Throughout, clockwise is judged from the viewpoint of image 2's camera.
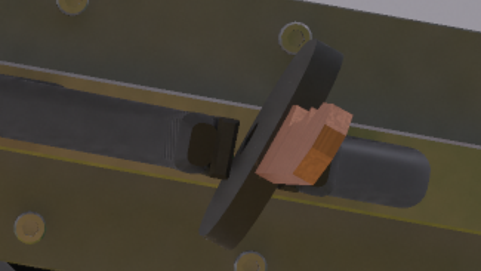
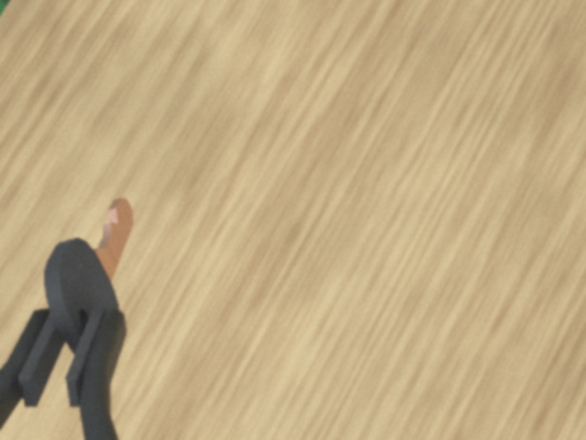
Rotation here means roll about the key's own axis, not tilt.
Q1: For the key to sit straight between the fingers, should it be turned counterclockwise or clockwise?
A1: clockwise
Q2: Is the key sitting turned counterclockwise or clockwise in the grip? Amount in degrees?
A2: counterclockwise, 19°
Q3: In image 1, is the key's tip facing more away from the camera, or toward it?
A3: toward
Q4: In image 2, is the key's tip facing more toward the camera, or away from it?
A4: away
